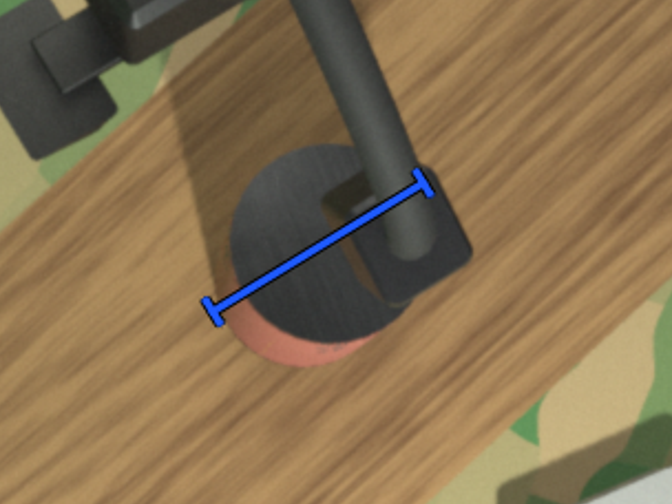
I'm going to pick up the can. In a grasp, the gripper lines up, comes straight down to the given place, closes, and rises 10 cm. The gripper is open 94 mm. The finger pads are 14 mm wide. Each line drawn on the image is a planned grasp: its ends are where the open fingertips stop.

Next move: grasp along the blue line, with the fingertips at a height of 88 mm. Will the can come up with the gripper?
Yes
